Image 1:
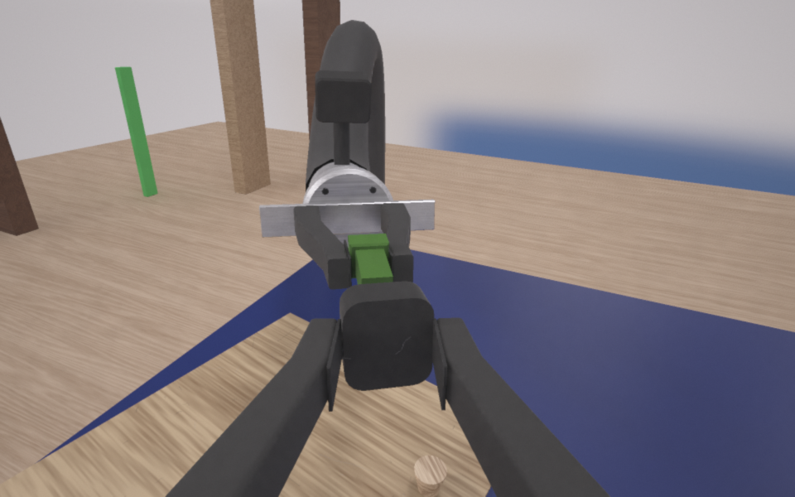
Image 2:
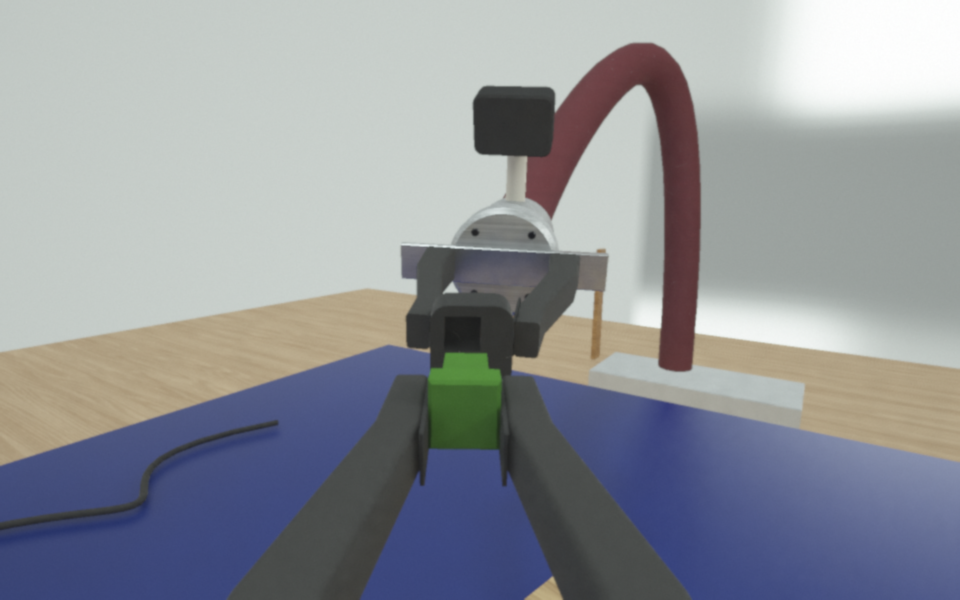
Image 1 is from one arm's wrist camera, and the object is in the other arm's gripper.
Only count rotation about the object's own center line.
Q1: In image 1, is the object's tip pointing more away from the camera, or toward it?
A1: Toward

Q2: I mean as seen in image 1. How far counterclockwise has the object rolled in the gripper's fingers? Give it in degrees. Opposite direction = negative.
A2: 0
